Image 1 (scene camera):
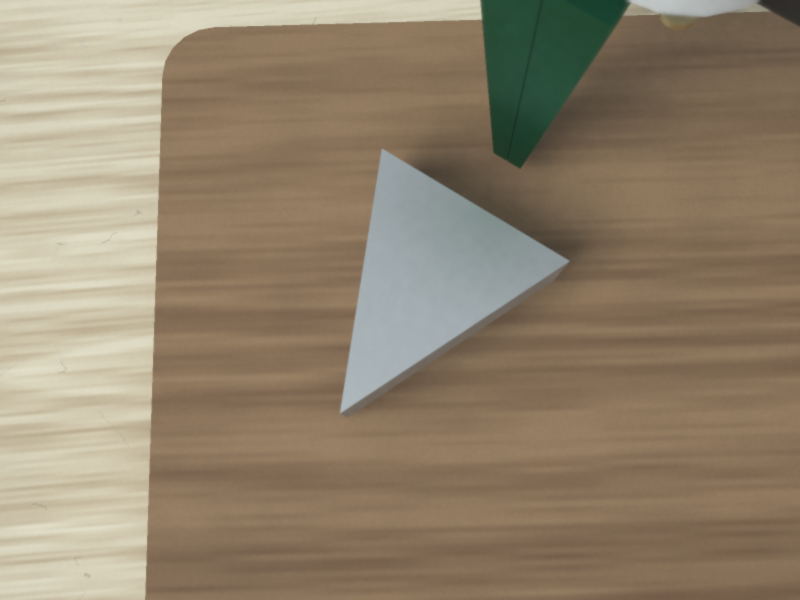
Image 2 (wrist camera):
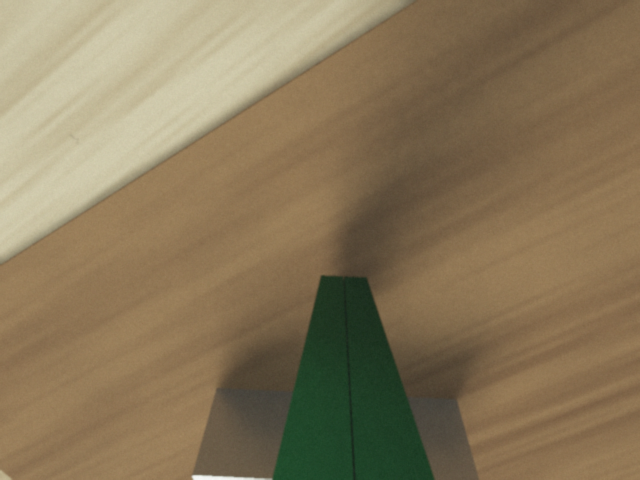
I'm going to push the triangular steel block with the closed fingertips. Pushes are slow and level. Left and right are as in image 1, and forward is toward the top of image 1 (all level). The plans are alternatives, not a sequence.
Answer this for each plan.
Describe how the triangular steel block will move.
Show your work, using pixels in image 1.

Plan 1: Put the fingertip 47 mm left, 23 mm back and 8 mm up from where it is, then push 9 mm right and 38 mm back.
Center of mass: (429, 281)
Path: (327, 218) to (363, 379)
Looking along the push, its line passes 20 mm right of the center of mass.
Pushing on the right turns it counterclockwise.
Answer: It slides, and turns counterclockwise by about 15° (seen from above).

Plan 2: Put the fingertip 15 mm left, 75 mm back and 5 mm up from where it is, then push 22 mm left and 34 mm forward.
Center of mass: (429, 281)
Path: (466, 440) to (370, 296)
Looking along the push, its line passes 14 mm left of the center of mass.
Pushing on the left turns it clockwise.
Answer: It slides, and turns clockwise by about 45° (seen from above).

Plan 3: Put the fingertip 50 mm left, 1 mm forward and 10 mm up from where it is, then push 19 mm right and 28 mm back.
Center of mass: (429, 281)
Path: (318, 122) to (396, 235)
Looking along the push, its line passes 1 mm right of the center of mass.
The fingertip meets that side 48° from head-on, so it slides along it, and the force ends up left of the center of mass.
That turns it clockwise.
Answer: It slides, and turns clockwise by about 20° (seen from above).
